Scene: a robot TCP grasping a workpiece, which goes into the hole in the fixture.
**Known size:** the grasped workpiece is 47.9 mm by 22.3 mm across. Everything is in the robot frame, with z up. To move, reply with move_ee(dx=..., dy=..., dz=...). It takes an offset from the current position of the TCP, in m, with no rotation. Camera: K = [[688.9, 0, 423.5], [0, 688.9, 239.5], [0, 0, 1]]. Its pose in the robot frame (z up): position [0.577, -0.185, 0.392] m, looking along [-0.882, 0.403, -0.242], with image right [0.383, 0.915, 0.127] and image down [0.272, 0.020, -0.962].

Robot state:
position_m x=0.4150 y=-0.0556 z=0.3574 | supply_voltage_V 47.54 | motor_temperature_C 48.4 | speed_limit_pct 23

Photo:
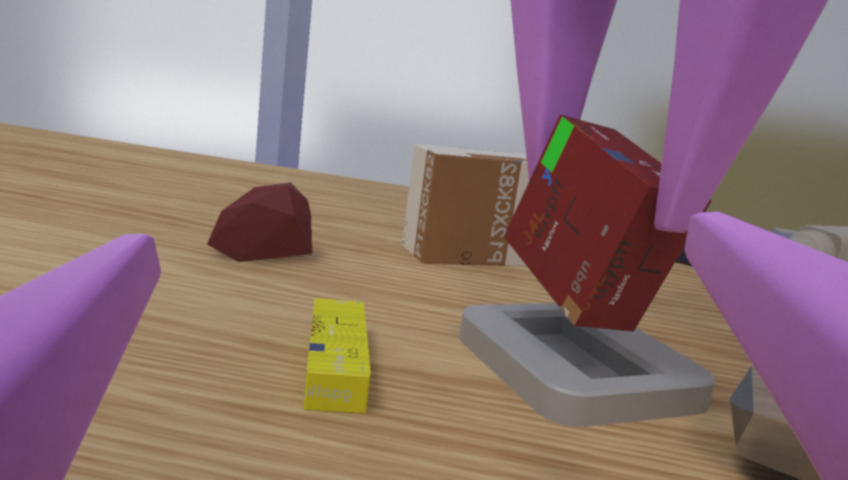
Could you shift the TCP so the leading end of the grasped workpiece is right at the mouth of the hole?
move_ee(dx=0.0006, dy=0.0088, dz=-0.0198)
